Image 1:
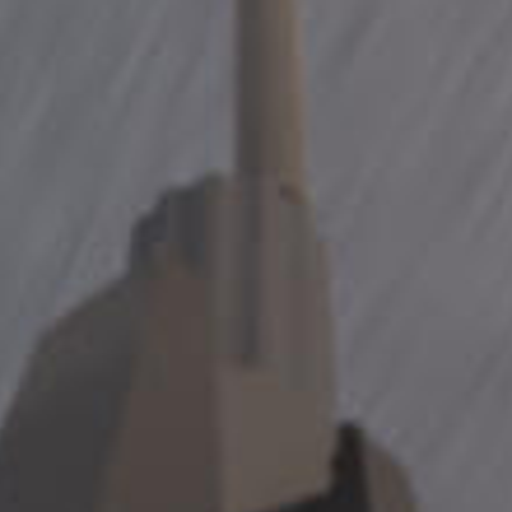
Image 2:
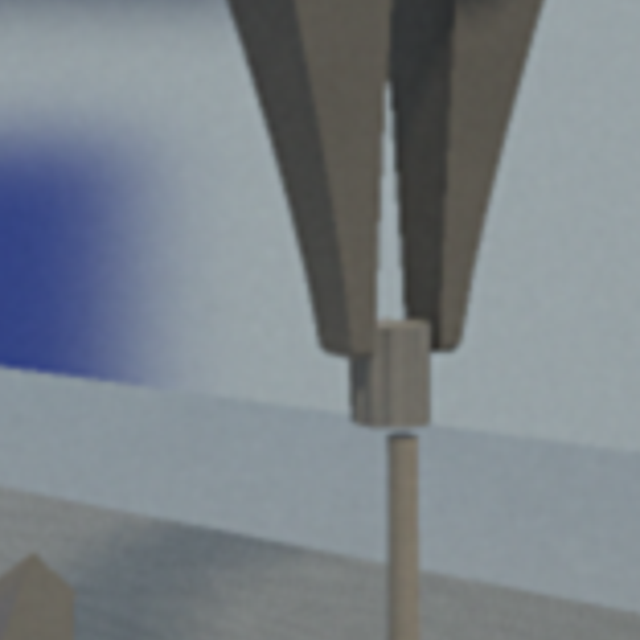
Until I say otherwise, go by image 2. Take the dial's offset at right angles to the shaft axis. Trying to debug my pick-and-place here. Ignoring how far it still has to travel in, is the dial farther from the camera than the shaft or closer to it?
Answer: Farther
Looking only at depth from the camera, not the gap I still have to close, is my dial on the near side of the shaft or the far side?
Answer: It's on the far side.
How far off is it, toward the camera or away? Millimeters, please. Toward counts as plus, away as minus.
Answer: -4 mm
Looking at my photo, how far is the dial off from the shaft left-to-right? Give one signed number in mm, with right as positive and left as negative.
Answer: -2 mm
